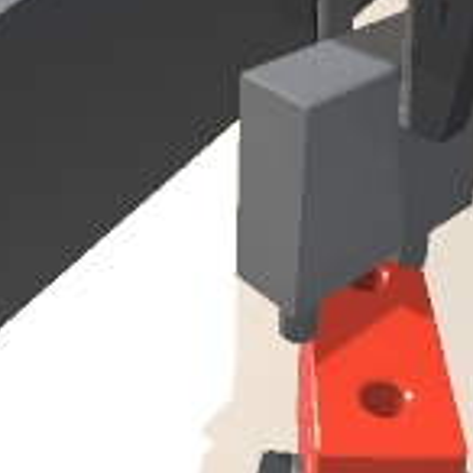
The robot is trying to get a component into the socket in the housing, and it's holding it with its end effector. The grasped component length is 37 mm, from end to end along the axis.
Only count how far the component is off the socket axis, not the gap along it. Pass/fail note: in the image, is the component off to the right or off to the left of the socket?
Off to the left

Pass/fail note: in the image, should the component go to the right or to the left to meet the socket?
To the right

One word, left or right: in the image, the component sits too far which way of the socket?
left

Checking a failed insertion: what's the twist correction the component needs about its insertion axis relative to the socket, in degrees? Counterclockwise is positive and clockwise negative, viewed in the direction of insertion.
46.9°

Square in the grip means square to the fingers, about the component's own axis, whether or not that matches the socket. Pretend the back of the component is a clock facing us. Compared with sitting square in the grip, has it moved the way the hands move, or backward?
It has moved the way the hands move, 3.8°.

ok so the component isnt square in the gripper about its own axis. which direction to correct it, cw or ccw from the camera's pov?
ccw

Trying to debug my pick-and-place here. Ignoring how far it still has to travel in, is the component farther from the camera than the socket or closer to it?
Farther

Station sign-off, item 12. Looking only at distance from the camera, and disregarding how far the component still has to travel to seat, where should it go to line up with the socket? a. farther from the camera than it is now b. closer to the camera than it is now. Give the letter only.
b

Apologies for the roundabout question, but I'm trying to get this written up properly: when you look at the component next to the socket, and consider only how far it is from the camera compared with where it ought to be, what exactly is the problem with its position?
It's too far from the camera
